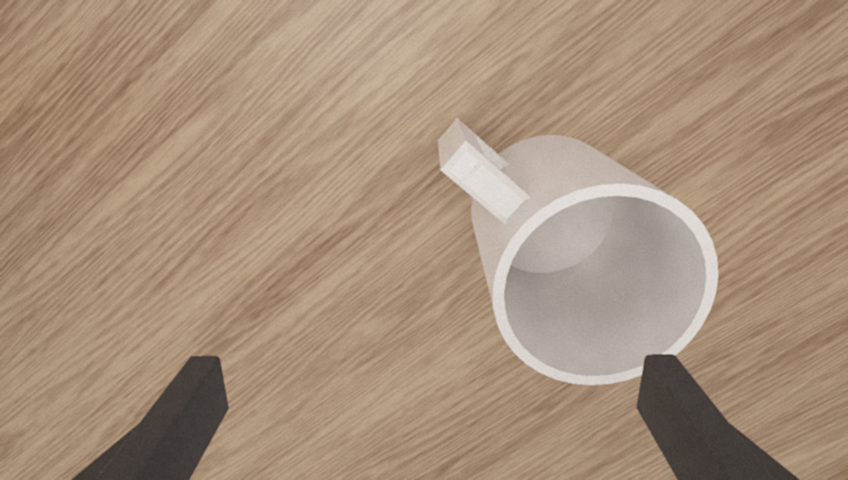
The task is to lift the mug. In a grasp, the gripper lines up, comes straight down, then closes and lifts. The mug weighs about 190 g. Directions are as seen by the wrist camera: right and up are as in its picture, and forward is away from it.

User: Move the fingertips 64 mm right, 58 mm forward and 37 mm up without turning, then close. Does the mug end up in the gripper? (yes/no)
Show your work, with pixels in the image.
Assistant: Open fingertips: [462, 236] and [747, 234]
Their height above the table: 59 mm
Way in: clear.
The fingers overlap it by 30 mm from their tips.
Width at the pads: 69 mm
Once gripped, the pads press on it about 10° from head-on.
Weight: about 190 g
Center of mass: [553, 227], 5 mm horizontally from the middle of where it's gripped
The pads can hold that.
Answer: yes
